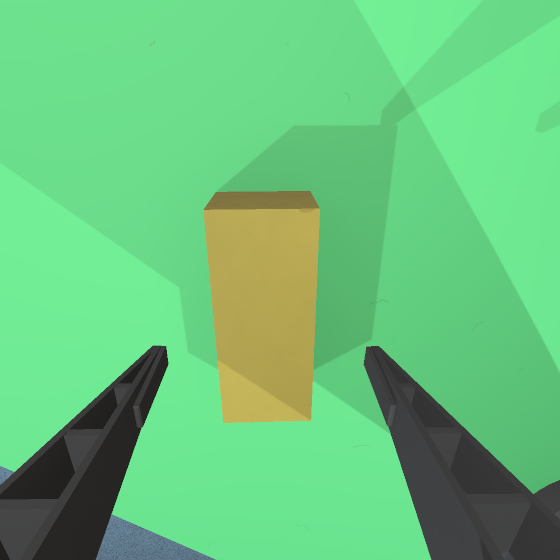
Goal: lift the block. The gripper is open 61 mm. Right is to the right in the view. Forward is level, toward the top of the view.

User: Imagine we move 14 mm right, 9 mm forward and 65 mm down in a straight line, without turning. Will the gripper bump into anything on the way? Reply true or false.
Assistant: true
